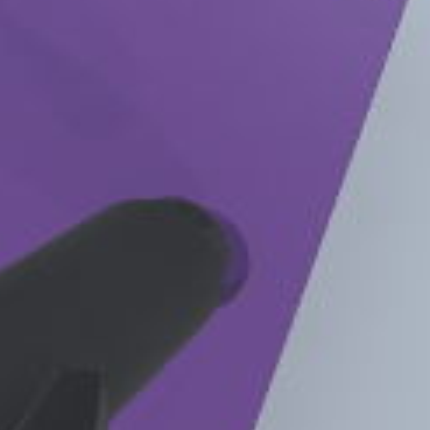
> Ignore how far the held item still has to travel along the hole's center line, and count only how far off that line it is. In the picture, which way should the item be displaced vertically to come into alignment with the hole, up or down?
Down
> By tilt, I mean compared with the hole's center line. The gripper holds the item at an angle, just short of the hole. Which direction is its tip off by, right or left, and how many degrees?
Right, 7 degrees
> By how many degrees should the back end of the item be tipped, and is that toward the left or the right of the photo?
7°, toward the right.
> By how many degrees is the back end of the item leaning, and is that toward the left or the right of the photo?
7°, toward the left.
